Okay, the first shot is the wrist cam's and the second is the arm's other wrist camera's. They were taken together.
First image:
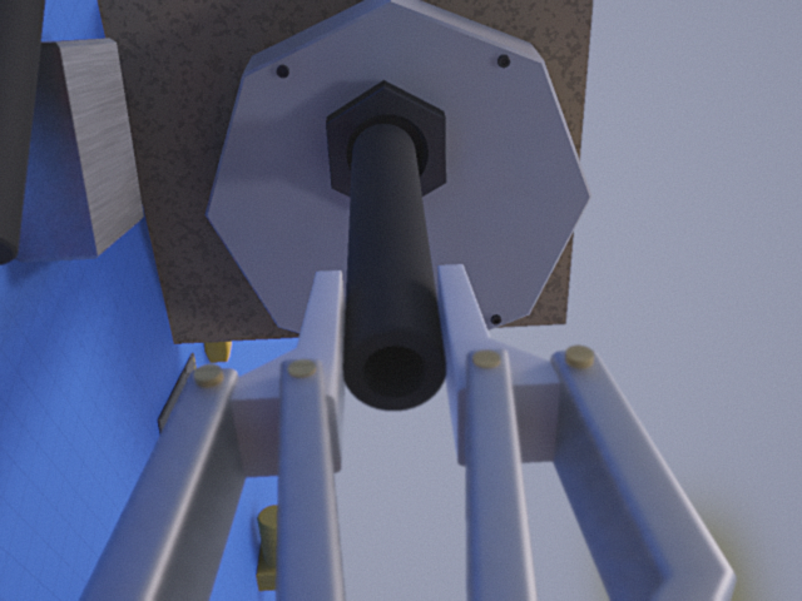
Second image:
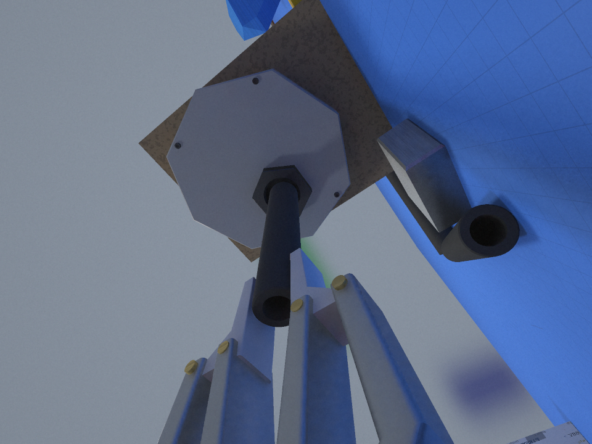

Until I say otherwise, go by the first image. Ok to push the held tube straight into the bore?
Yes. It's lined up and straight, so guide it straight in.
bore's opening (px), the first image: [387, 154]
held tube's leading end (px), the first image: [383, 154]
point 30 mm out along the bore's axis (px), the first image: [389, 192]
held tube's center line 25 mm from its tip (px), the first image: [385, 185]
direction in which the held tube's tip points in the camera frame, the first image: [-0.04, -0.51, 0.86]
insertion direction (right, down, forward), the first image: [-0.04, -0.51, 0.86]
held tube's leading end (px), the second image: [283, 195]
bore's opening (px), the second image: [282, 195]
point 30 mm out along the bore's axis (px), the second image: [281, 212]
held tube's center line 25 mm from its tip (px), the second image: [283, 209]
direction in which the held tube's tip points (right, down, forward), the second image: [-0.01, -0.45, 0.90]
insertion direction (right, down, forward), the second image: [-0.01, -0.45, 0.89]
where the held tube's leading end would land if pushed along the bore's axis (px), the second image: [283, 194]
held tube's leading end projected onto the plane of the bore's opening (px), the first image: [383, 153]
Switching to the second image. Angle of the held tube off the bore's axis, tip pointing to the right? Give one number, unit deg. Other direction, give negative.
0
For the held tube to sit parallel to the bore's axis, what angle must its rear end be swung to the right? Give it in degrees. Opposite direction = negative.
0
